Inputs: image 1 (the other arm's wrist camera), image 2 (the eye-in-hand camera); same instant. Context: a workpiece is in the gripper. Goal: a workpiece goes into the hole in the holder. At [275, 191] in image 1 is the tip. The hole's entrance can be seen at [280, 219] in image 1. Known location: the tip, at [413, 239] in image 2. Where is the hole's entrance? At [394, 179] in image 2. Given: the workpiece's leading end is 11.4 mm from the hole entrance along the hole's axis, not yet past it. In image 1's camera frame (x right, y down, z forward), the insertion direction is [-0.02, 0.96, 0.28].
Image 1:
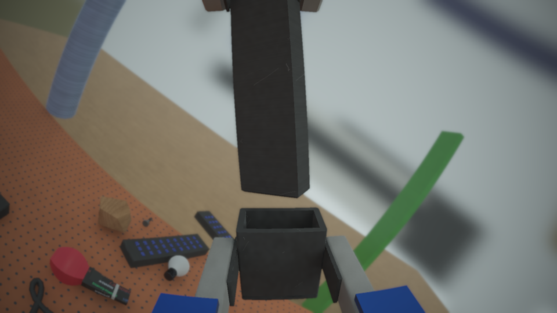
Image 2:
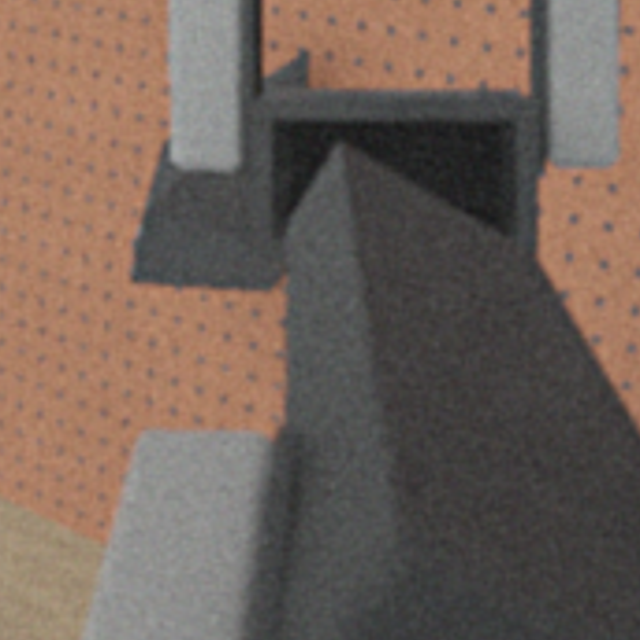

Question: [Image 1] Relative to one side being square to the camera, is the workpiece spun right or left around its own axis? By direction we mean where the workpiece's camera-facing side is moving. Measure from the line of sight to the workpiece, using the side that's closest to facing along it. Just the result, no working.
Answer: left
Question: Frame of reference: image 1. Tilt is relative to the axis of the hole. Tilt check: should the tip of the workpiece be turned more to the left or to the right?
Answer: left
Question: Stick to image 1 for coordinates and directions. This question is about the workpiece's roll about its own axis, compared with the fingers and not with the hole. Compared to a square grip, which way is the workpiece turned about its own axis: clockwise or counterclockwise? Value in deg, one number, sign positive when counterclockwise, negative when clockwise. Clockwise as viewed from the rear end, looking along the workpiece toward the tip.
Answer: -32
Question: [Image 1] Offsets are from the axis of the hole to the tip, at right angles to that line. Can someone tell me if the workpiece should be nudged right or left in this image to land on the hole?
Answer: It should be nudged right.
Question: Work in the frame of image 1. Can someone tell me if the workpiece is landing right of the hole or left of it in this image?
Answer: It's landing left of it.
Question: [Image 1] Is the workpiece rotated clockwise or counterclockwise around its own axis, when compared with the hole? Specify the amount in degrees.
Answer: 32° clockwise
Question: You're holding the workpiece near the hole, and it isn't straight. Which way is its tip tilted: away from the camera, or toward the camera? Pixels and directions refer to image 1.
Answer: toward
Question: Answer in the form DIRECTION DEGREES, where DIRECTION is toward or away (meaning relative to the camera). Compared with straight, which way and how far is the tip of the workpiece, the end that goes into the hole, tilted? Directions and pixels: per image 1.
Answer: toward 7
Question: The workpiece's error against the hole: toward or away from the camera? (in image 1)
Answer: Away
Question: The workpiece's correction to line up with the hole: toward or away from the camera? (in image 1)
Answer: Toward
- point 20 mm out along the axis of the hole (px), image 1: [281, 180]
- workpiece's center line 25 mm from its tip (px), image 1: [272, 140]
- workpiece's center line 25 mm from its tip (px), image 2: [427, 288]
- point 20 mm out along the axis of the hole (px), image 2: [392, 192]
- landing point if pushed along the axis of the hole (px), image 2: [413, 229]
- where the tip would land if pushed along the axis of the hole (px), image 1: [274, 212]
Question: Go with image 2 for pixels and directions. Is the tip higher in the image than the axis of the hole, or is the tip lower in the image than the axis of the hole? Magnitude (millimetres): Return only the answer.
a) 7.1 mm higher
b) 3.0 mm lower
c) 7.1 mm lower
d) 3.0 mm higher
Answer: c
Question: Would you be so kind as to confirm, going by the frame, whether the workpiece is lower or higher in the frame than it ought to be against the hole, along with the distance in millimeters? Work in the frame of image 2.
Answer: Lower, 7.1 mm
